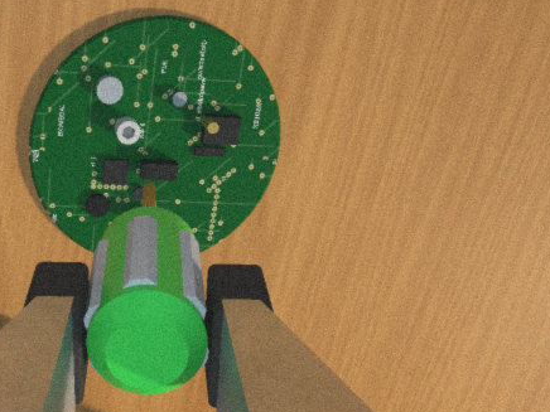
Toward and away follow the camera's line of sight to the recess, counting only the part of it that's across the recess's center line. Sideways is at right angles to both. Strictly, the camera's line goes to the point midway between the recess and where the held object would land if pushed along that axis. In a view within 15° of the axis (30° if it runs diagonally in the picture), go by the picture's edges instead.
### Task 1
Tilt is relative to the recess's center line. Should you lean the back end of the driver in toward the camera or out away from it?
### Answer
away
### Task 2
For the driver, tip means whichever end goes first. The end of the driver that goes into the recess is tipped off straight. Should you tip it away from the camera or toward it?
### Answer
toward
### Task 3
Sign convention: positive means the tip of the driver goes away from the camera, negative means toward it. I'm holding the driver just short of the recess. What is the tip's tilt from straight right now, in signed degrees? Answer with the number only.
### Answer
5
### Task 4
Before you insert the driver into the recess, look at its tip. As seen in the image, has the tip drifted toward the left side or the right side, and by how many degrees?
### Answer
The right side, 9 degrees
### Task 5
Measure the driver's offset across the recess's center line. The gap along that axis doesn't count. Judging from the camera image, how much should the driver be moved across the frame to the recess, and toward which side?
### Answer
1.7 mm toward the right
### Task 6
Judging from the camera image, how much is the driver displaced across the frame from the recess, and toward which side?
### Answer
1.7 mm toward the left
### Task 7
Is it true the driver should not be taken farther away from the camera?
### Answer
No
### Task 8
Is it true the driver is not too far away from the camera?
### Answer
Yes
